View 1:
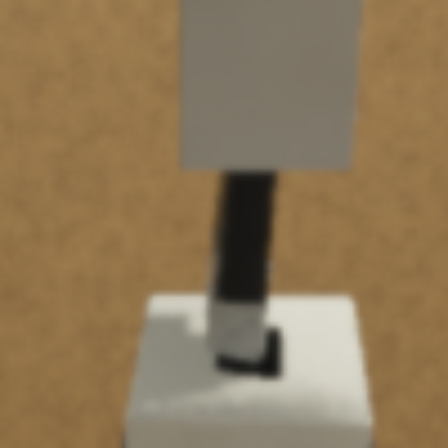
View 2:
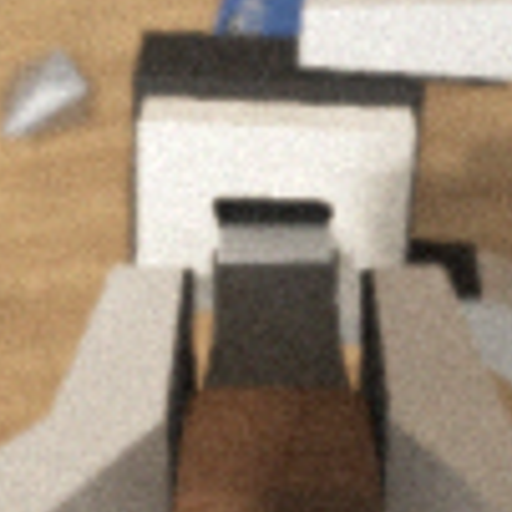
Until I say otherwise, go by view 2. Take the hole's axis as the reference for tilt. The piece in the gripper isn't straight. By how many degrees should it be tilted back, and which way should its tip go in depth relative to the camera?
4°, tip toward the camera
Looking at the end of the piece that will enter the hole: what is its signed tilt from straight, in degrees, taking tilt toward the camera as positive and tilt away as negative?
-4°
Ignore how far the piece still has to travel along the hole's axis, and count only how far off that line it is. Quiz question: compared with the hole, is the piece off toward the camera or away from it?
Away from it
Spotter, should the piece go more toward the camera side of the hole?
Yes
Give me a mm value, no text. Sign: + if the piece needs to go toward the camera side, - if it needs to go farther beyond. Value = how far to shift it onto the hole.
1.5
